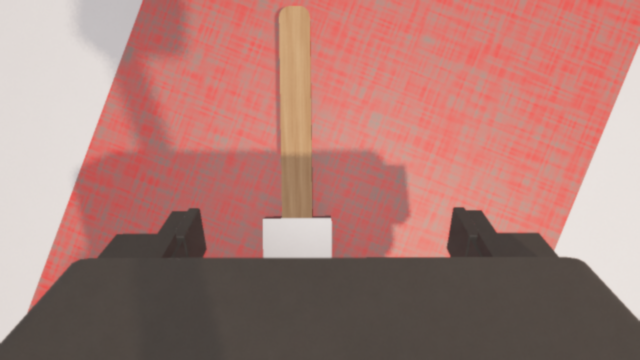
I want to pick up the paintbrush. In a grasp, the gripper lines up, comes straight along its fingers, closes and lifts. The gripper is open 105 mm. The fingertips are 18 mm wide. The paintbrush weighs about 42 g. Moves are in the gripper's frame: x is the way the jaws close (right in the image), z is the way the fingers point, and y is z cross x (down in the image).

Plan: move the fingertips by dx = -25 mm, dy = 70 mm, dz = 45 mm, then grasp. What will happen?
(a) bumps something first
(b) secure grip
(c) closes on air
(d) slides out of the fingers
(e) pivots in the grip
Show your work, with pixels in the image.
Open fingertips: [198, 284] and [370, 284]
Their height above the table: 8 mm
Way in: clear.
The fingers overlap it by 9 mm from their tips.
Width at the pads: 41 mm
Once gripped, the pads press on it about 5° from head-on.
Weight: about 42 g
Center of mass: [297, 203]
The pads can hold that.
Answer: b

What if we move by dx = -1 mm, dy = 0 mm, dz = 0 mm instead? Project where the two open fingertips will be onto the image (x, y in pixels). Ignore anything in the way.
[201, 229] and [446, 228]

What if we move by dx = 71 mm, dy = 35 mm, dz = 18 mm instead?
[363, 267] and [571, 266]
